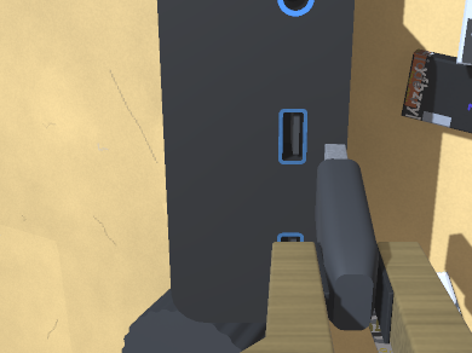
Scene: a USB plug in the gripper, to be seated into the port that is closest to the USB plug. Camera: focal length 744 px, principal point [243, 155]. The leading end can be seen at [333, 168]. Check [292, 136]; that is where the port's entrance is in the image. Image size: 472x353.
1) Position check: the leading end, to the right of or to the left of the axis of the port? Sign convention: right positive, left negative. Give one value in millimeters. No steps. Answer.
7.6
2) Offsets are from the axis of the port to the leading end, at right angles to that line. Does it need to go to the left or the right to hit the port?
left
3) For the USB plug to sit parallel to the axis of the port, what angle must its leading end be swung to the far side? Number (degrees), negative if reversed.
1
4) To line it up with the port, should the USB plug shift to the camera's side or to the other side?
the camera's side
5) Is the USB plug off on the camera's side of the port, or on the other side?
the other side
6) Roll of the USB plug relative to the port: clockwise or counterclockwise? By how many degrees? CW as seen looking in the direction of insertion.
0°
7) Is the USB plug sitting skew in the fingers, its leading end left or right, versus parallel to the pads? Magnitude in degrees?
right, 3°
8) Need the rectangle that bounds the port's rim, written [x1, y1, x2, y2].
[282, 112, 303, 160]
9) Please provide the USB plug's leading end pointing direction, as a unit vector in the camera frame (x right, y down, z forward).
[0.05, -0.41, 0.91]
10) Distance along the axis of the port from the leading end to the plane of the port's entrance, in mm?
13.6 mm
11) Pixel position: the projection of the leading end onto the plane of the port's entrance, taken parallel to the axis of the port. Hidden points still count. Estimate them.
[327, 146]
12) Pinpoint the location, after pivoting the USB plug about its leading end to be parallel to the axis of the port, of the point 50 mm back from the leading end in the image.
[369, 290]
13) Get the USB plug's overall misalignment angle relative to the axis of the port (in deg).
3°
